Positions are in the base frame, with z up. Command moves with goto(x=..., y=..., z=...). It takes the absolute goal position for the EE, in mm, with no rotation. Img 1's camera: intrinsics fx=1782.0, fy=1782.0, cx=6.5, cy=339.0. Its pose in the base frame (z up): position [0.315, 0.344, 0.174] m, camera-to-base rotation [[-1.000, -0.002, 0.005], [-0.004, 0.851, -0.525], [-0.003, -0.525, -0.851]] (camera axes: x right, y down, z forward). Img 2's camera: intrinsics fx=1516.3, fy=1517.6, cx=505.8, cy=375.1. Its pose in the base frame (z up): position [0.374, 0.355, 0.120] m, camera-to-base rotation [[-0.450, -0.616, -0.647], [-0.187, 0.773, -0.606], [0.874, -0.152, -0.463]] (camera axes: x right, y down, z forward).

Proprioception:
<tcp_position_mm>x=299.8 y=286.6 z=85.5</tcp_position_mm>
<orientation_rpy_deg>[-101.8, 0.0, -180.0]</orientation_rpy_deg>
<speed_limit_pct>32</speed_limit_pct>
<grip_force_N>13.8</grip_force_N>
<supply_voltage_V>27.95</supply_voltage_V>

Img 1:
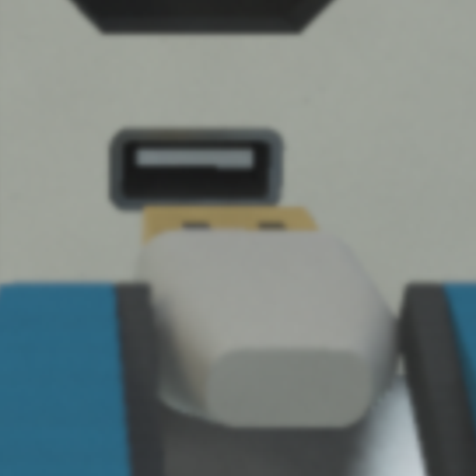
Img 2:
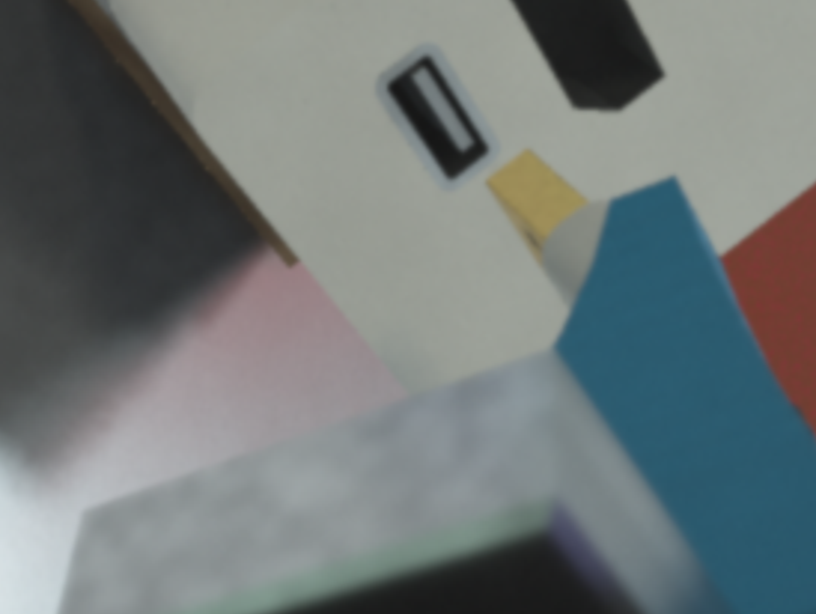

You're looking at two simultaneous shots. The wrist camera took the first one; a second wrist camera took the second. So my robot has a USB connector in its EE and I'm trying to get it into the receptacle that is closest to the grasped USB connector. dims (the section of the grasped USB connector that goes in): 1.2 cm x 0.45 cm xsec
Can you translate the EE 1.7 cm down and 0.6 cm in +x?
goto(x=305.8, y=286.6, z=68.5)
